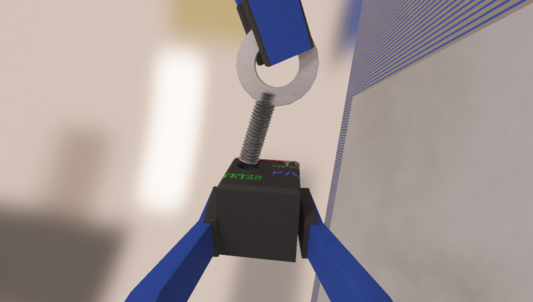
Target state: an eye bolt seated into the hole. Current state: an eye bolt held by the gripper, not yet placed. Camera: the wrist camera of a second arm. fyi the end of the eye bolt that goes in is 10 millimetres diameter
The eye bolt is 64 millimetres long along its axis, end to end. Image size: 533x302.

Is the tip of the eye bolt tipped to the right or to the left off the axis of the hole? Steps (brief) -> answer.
Tip at (248, 160)
30 mm back along its center line: (266, 101)
If it were straight, that would be at (248, 98)
The difference has a component of 17.3 px to the right
At about 2.2 px/mm, that's 17.3 / 2.2 = 7.9 mm
Its tail end leans asin(7.9 / 30) = 15° that way, so its tip points to the left
Answer: left
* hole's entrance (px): (248, 165)
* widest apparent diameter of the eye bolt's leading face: 20 px
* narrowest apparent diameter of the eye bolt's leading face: 7 px
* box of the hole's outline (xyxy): [237, 161, 259, 169]
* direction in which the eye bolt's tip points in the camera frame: [-0.28, 0.91, 0.30]
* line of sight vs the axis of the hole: 69°
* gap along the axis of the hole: 1.6 mm
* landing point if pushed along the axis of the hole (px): (248, 163)
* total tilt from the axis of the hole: 15°
